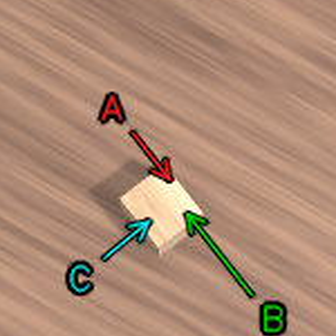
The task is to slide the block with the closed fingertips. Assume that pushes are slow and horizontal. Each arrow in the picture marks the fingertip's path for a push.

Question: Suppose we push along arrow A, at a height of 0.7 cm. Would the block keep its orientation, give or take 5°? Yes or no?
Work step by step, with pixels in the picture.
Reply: The push goes from (132, 132) to (169, 179).
In the picture, it goes mostly down.
The center of mass is at (161, 210).
The push's line passes right of the center of mass.
Pushing down, right of the center of mass, turns it clockwise.
Answer: No
